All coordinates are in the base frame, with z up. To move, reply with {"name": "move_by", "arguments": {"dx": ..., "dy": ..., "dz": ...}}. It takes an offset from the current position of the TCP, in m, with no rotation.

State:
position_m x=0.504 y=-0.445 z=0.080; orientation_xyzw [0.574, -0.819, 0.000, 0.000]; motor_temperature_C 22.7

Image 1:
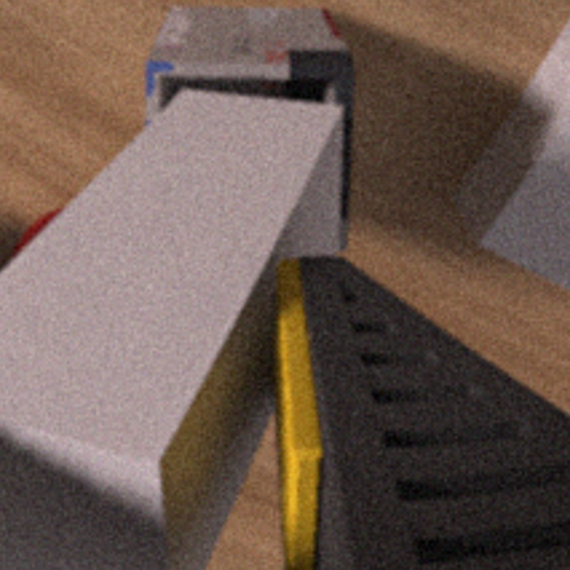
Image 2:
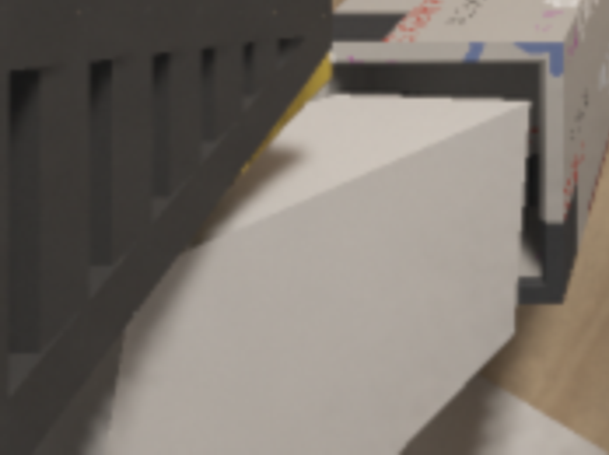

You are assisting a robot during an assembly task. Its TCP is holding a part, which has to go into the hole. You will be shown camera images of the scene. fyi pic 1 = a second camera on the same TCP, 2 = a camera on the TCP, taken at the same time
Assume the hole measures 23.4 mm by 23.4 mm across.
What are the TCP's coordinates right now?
x=0.504 y=-0.445 z=0.080
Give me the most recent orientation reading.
[0.574, -0.819, 0.000, 0.000]
